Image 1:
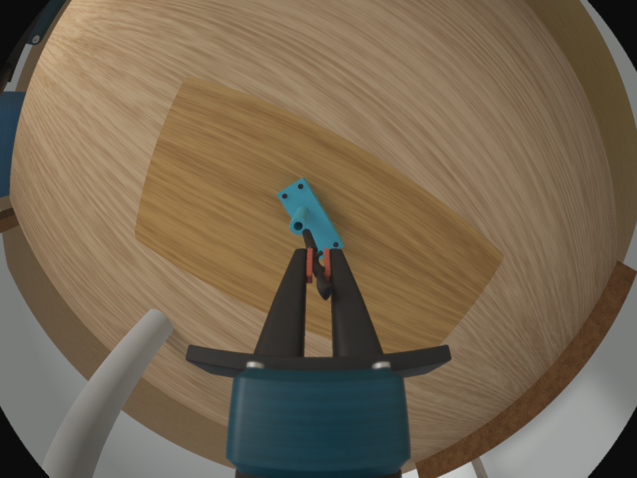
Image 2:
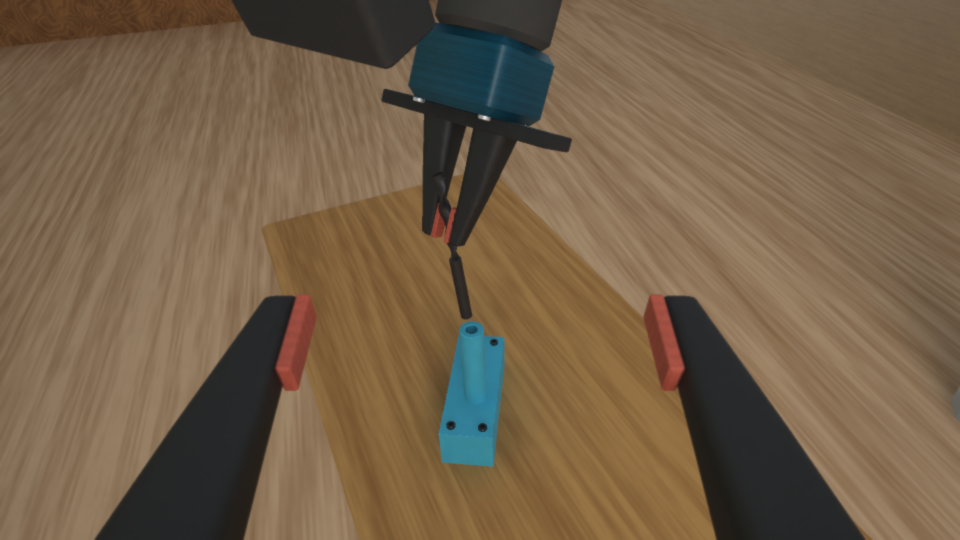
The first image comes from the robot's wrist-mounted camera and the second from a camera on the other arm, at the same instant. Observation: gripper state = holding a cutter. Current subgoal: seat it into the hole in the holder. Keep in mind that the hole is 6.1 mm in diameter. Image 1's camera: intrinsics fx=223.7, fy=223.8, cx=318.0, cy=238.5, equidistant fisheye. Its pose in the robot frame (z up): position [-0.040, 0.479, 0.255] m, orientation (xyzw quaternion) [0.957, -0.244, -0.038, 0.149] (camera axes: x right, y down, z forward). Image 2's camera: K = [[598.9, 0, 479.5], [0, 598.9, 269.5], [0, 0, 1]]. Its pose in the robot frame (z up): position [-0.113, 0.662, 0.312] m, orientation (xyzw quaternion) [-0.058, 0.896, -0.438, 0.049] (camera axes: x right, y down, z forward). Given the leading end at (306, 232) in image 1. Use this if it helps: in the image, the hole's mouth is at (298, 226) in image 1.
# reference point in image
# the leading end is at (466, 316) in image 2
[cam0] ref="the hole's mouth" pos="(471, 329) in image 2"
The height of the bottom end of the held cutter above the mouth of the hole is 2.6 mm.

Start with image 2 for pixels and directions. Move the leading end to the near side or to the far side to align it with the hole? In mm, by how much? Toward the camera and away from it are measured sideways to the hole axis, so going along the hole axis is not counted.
near side, 6.3 mm

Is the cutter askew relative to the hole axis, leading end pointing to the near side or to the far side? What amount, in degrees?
near side, 5°

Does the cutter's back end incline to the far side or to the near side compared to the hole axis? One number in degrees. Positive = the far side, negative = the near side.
5

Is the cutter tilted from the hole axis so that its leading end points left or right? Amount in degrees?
right, 6°

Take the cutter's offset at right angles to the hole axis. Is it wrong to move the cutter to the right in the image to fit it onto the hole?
No

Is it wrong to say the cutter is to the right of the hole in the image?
Yes

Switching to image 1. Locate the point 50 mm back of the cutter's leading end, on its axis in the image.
(316, 263)

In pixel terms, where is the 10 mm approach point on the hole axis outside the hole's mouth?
(296, 230)

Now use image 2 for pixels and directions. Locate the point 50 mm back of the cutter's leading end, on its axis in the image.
(448, 228)

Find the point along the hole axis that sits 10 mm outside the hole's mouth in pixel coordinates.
(470, 313)

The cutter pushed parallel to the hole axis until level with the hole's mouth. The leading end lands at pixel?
(467, 320)

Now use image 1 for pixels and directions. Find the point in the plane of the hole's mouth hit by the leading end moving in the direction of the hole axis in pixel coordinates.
(306, 231)
